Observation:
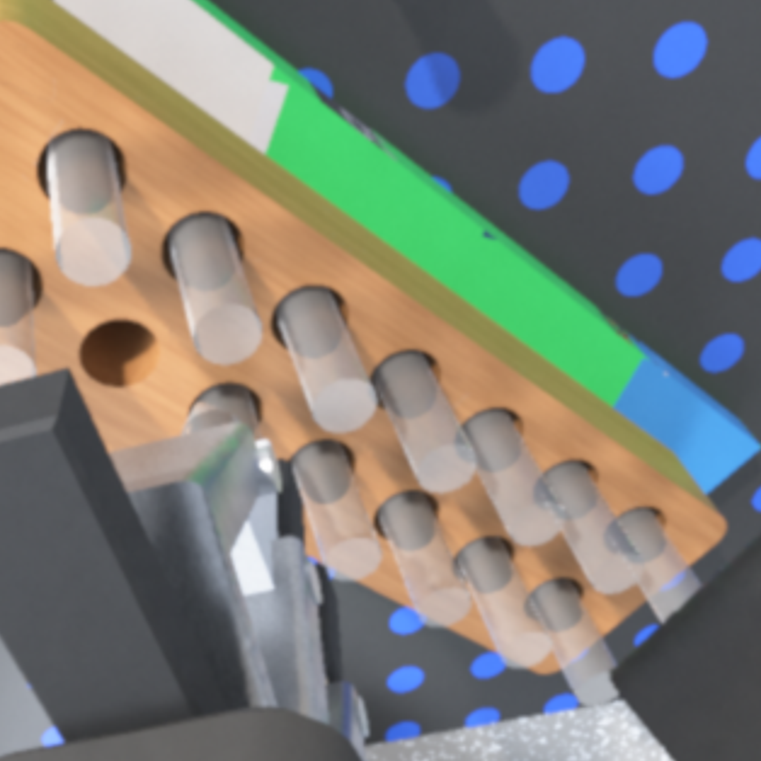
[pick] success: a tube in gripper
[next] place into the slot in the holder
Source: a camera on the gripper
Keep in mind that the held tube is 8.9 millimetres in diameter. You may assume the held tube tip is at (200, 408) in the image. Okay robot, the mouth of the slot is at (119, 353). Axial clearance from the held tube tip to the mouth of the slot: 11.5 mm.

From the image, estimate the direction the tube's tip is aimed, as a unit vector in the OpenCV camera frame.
[-0.22, -0.55, 0.80]
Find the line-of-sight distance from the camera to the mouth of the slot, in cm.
17.4 cm
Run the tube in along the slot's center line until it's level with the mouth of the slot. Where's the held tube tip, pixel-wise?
(190, 365)
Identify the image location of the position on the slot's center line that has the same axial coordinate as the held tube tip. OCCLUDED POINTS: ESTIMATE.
(126, 397)
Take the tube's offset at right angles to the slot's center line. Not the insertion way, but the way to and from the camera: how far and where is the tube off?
4.4 mm too far from the camera
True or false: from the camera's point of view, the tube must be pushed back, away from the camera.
False
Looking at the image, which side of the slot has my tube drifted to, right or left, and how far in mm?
Right, 10.1 mm
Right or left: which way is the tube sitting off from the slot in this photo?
right
